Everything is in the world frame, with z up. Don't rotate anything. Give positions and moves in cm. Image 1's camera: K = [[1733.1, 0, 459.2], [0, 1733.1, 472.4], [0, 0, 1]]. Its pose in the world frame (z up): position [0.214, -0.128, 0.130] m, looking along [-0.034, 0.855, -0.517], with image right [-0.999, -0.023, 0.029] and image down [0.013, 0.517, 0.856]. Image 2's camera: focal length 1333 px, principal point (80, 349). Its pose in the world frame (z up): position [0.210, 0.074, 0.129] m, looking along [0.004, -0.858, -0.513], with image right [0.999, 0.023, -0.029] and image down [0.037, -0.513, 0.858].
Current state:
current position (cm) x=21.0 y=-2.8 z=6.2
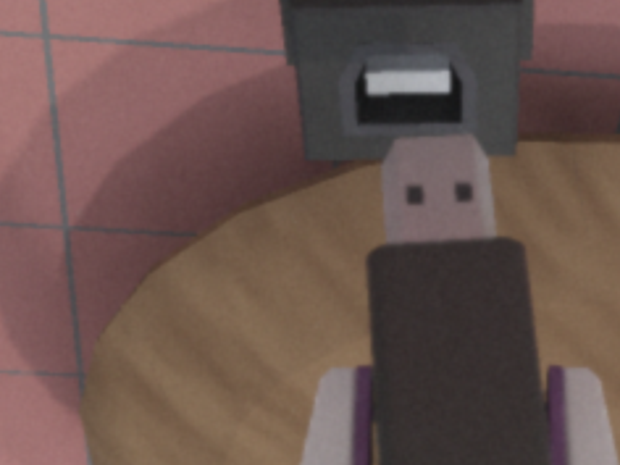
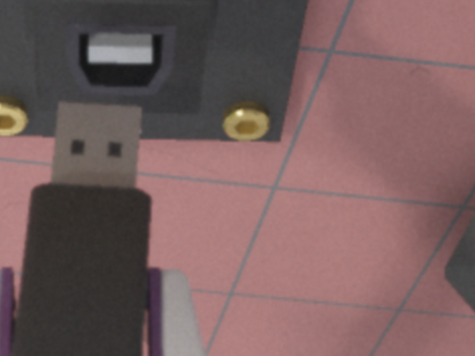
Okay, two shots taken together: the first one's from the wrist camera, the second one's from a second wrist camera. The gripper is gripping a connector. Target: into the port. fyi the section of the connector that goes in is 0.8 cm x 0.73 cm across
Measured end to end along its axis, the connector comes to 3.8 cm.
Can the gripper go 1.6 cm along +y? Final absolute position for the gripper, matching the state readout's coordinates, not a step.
x=21.0 y=-1.2 z=6.2

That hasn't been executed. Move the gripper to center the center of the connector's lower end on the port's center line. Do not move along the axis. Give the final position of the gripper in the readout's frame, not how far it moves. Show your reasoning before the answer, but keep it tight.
Now at x=21.0 y=-2.8 z=6.2
Move by x=0.2 y=0.1 z=0.0
x: 21.0 + 0.2 = 21.2
y: -2.8 + 0.1 = -2.7
z: 6.2 + 0.0 = 6.2
So: x=21.2 y=-2.7 z=6.2
